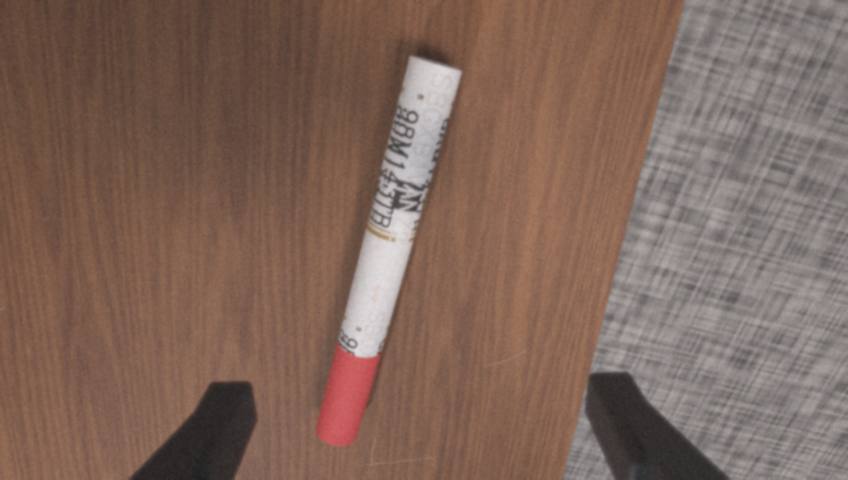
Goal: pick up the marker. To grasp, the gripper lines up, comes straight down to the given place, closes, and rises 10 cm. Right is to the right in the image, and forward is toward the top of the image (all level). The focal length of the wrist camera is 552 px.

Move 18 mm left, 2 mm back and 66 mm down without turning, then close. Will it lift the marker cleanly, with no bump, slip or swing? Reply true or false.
false

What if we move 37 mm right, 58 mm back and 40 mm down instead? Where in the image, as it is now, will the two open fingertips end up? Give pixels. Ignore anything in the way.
[422, 469] and [643, 464]
